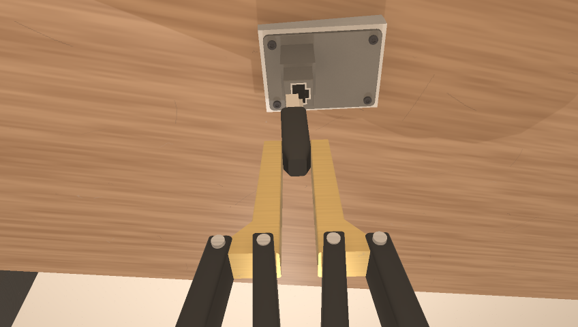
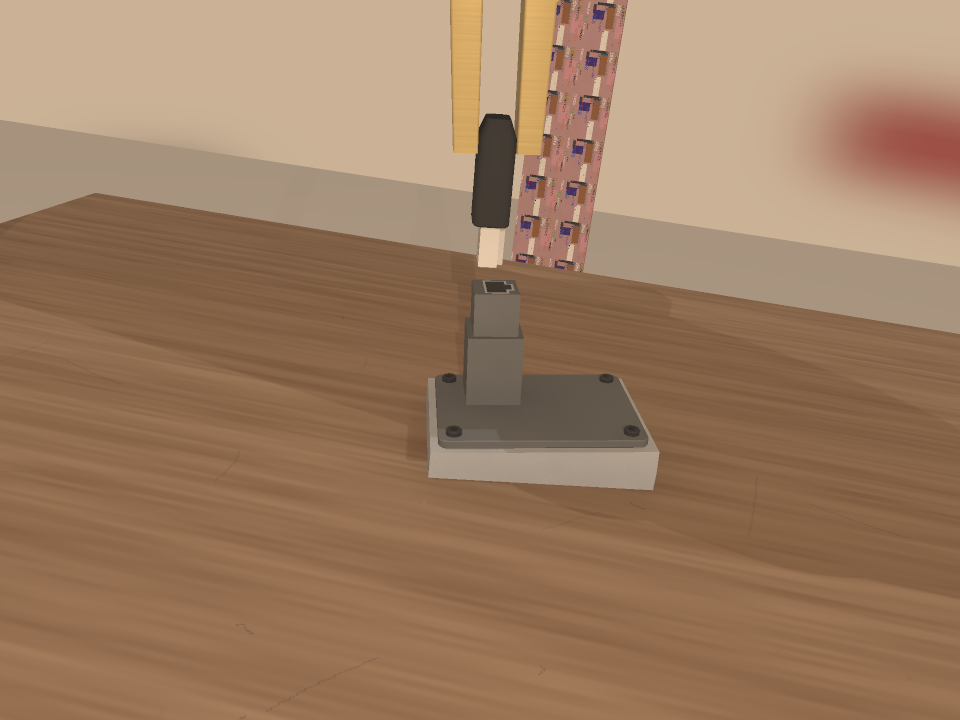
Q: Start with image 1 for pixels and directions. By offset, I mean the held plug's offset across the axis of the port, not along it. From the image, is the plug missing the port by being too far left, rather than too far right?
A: Yes
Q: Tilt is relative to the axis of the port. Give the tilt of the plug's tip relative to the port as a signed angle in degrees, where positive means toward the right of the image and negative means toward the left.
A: -2°
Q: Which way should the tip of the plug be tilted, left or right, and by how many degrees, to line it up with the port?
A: Right, 2 degrees
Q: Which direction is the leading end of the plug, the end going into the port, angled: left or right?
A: left
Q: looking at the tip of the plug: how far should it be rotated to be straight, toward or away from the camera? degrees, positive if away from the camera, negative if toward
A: +2°
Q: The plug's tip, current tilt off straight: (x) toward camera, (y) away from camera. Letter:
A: x
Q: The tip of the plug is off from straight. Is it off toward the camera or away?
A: toward
